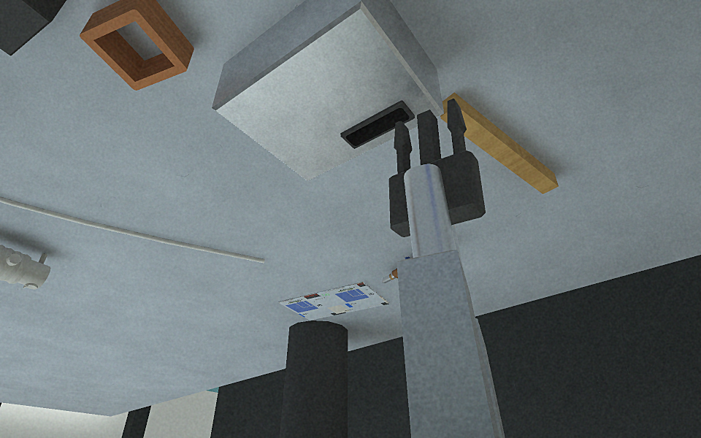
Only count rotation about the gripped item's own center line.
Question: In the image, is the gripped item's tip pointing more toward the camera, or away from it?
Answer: away

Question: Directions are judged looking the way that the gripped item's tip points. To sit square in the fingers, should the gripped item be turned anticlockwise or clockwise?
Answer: clockwise
